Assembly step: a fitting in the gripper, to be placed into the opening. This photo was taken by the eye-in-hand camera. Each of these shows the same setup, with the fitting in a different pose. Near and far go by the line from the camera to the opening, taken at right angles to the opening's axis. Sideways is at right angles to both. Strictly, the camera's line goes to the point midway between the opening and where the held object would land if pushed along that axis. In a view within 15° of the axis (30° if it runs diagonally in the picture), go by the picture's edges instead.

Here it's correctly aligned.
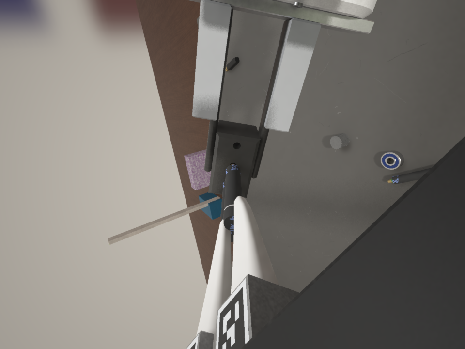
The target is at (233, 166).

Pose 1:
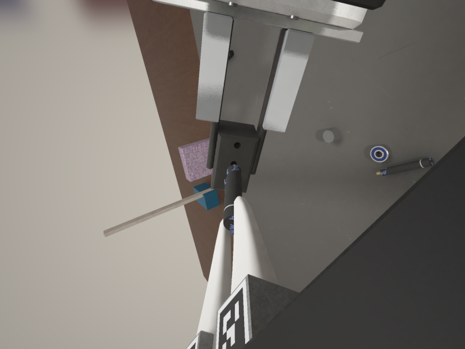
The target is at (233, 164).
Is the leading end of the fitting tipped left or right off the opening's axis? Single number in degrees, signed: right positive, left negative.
3
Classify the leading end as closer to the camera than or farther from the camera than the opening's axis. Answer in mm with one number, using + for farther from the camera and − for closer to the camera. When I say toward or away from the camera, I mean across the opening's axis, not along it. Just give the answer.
-4.0
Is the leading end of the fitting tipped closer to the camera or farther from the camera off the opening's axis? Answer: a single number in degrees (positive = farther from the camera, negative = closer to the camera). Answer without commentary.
3
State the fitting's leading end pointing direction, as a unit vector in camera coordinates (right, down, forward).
[0.02, -0.46, 0.89]

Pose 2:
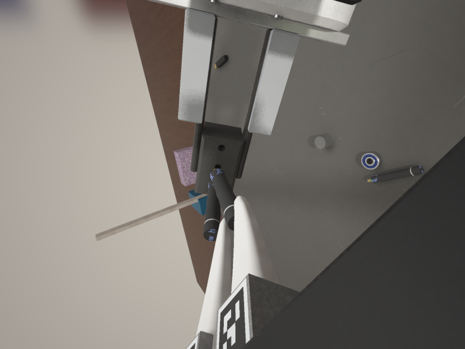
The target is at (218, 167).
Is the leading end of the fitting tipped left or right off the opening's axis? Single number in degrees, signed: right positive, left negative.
-11
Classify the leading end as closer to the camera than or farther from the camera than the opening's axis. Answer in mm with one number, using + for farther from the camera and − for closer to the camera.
-0.5
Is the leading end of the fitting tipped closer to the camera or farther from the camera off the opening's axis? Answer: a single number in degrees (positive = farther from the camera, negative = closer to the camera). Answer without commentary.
5
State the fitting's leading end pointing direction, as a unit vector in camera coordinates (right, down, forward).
[-0.24, -0.41, 0.88]

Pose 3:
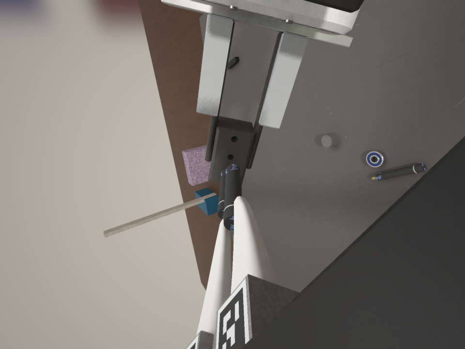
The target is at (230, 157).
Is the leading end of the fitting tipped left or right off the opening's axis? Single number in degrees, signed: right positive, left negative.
0
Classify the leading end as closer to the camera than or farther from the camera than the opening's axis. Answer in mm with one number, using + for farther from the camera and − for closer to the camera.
-3.7
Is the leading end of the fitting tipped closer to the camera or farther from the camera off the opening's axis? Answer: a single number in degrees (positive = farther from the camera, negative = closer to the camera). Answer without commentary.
1
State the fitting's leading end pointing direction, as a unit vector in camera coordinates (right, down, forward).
[0.00, -0.47, 0.88]

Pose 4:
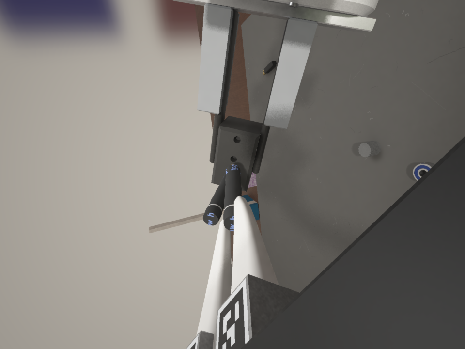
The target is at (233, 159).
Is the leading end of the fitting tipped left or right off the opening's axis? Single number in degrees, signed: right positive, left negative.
-11
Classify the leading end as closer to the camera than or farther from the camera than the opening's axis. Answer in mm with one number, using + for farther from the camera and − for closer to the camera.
0.1
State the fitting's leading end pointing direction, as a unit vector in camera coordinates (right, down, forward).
[0.00, -0.47, 0.88]

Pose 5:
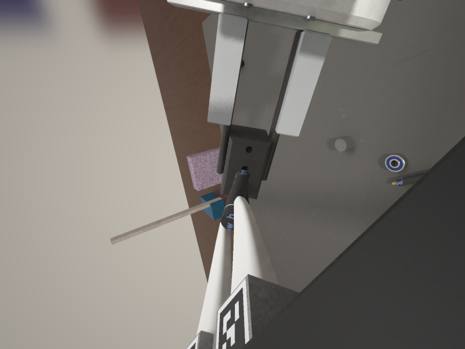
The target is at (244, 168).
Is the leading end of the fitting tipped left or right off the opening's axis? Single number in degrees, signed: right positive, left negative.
8
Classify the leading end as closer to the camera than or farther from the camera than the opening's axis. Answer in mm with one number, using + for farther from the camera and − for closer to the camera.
-0.5
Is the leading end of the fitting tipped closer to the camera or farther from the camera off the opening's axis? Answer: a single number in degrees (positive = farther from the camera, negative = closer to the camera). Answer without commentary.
6
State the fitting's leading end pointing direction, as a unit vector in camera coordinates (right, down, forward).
[0.15, -0.39, 0.91]

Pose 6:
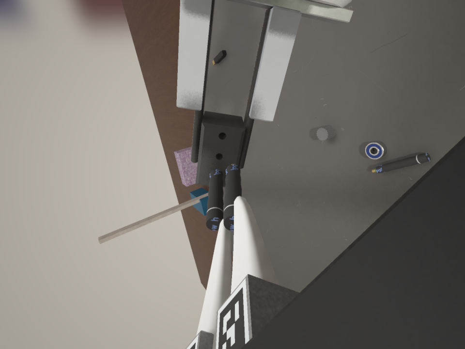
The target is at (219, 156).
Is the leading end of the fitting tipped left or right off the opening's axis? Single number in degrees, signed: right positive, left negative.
2
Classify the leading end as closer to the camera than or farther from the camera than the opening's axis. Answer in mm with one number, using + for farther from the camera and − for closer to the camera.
5.8
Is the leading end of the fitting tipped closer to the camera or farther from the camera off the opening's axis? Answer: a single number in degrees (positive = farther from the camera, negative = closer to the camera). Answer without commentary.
1
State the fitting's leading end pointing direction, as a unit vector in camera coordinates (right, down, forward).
[0.00, -0.47, 0.88]

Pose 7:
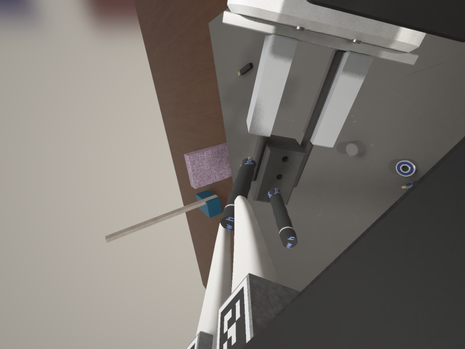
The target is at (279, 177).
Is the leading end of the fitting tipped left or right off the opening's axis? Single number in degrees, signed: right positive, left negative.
15
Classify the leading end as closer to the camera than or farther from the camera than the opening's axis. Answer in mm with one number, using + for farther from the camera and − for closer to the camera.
-28.5
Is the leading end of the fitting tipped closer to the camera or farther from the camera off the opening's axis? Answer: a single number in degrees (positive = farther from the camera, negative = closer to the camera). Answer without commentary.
-1
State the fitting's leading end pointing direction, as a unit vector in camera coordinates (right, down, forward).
[0.23, -0.56, 0.80]
